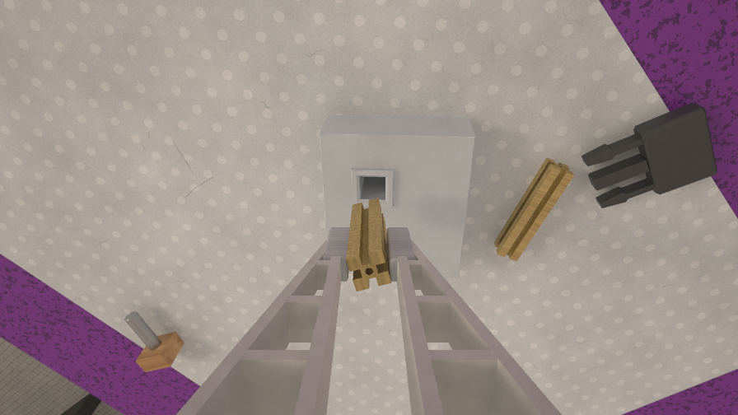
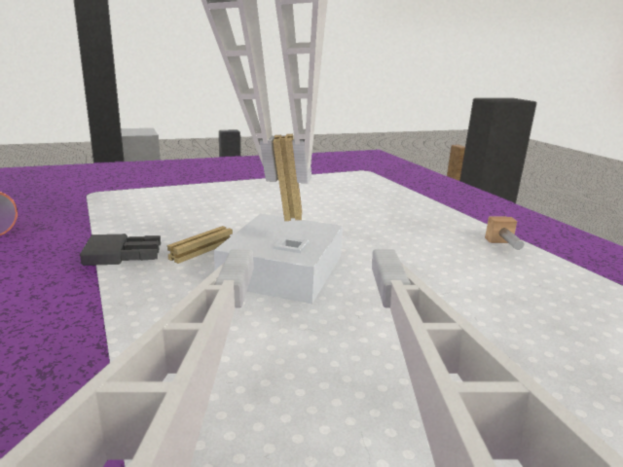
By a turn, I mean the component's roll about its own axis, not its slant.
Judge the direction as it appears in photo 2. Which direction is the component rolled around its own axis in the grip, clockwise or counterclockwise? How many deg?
counterclockwise, 16°

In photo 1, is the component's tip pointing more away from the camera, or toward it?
away
